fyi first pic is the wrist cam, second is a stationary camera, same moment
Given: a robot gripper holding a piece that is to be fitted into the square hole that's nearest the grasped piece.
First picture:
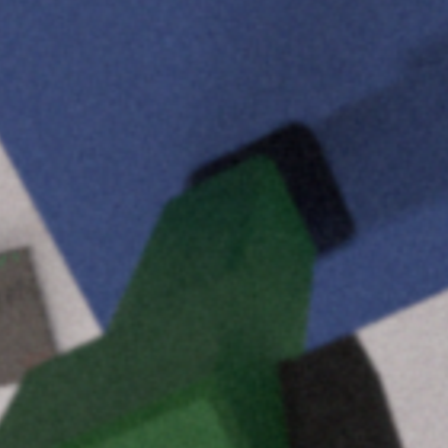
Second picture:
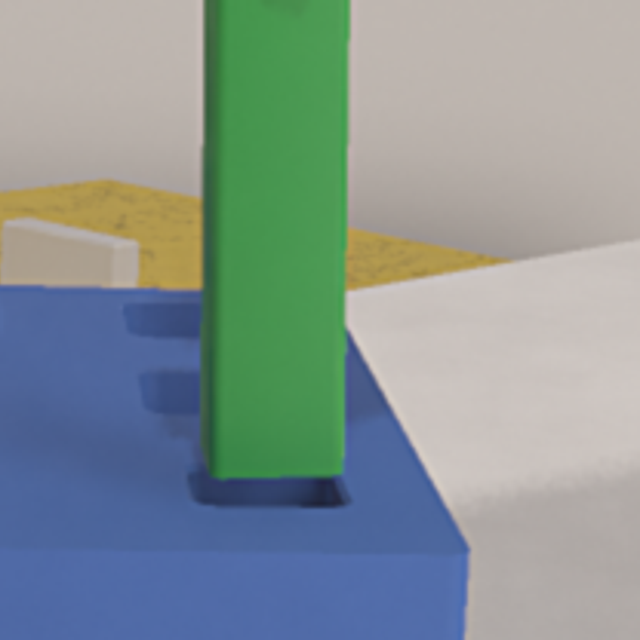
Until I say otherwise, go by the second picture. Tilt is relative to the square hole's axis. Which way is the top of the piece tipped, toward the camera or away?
toward

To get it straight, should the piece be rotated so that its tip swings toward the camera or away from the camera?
Toward the camera

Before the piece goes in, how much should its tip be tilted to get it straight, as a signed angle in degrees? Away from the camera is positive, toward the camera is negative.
-2°

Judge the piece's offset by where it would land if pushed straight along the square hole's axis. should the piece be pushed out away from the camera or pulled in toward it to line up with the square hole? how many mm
pushed out away from the camera, 4.6 mm

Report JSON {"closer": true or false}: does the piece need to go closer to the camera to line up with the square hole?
{"closer": false}

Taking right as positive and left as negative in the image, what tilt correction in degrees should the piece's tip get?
-2°
